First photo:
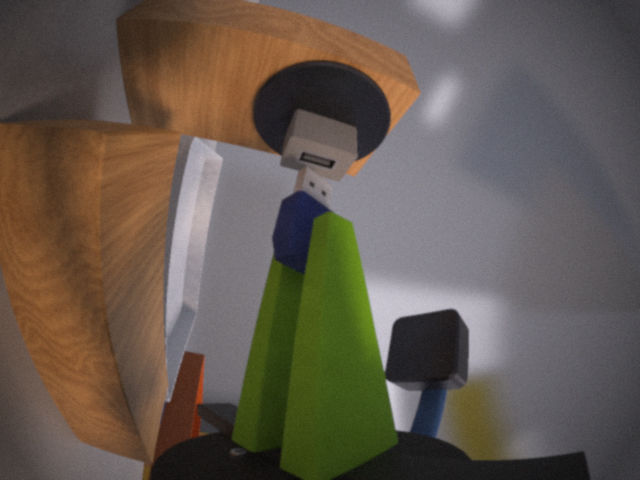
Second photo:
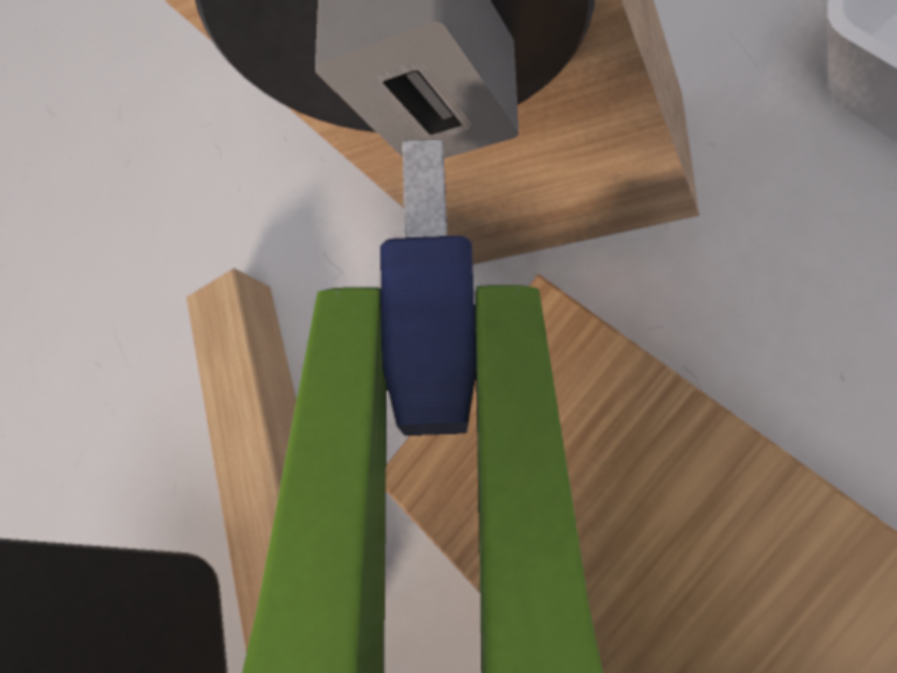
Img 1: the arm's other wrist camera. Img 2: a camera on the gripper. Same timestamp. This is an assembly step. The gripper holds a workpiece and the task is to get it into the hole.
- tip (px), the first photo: (315, 178)
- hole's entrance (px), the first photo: (317, 160)
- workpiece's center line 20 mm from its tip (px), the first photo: (305, 229)
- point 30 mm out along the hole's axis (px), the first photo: (311, 238)
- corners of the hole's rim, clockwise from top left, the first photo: (302, 151), (336, 161), (331, 169), (298, 160)
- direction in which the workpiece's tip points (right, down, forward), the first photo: [0.14, -0.87, 0.48]
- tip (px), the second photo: (425, 163)
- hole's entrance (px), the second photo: (424, 104)
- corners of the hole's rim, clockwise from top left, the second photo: (380, 81), (417, 68), (463, 125), (430, 135)
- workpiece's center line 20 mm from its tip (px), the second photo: (430, 328)
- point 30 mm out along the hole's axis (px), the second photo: (426, 339)
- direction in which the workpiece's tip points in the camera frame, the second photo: [-0.04, -0.97, 0.23]
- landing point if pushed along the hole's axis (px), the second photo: (424, 104)
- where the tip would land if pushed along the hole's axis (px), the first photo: (317, 160)
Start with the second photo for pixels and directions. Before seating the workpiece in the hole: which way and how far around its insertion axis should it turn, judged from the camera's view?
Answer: counterclockwise 25°
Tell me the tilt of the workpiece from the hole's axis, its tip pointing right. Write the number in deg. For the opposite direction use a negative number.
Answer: -1
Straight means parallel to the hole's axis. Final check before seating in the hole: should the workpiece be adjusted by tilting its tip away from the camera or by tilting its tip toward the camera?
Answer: It should be adjusted by tilting its tip 6° away from the camera.
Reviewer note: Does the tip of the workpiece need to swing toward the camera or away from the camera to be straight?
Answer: The tip needs to swing 6° away from the camera.
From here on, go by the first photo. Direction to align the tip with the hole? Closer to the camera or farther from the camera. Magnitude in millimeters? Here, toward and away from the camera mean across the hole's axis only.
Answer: 0.0 mm
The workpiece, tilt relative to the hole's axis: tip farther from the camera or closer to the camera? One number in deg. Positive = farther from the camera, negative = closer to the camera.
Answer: 3
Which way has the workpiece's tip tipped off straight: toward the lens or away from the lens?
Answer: Away from the lens, by 3°.
